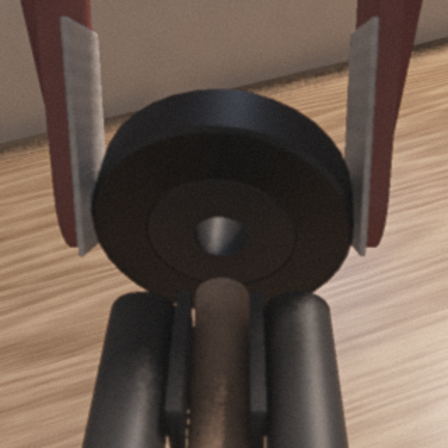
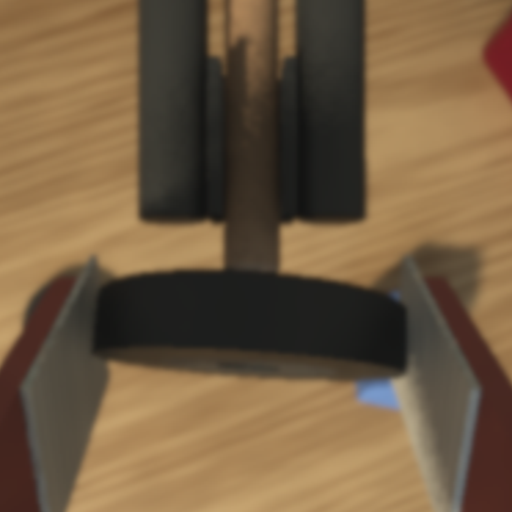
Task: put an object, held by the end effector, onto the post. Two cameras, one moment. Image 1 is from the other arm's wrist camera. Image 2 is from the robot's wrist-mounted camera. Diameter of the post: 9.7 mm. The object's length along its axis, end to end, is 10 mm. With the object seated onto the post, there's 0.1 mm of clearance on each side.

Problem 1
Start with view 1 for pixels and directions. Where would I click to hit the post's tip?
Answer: [222, 293]
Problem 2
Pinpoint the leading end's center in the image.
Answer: [221, 237]
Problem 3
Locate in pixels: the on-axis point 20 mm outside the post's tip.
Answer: [224, 218]
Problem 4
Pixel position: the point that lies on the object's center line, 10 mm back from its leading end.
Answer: [225, 198]
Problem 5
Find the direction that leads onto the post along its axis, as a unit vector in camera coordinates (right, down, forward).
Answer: [0.00, 0.78, -0.62]
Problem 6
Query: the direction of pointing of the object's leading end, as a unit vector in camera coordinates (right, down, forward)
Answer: [-0.07, 0.80, -0.59]
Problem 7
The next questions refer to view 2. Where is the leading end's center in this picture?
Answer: [252, 302]
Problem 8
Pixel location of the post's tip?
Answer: [252, 272]
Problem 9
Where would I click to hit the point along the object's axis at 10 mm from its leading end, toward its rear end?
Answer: [248, 366]
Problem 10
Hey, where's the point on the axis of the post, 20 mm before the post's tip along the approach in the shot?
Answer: [252, 392]
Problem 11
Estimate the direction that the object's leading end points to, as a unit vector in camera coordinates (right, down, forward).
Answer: [0.07, -0.98, 0.17]
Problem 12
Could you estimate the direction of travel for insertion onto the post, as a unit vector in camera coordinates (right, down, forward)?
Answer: [0.00, -0.99, 0.14]
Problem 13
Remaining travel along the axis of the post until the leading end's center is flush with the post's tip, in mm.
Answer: 6 mm
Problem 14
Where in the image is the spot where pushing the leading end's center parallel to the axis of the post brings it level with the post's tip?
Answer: [252, 262]
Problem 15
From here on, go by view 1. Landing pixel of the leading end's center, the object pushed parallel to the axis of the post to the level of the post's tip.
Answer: [220, 262]
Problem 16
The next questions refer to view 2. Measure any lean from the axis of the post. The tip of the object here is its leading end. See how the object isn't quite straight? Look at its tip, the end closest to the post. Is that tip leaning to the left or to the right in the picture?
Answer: Right
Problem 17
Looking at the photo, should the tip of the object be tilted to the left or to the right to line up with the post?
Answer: To the left.
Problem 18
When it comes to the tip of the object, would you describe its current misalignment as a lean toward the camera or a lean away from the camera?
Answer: Away
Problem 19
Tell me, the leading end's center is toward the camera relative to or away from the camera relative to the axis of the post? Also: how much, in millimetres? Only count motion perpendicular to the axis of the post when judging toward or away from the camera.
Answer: toward, 8 mm
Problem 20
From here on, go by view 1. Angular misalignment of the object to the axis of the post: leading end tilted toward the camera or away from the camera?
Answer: away
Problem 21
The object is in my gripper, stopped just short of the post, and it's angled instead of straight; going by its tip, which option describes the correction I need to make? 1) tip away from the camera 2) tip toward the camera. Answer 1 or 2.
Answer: 2
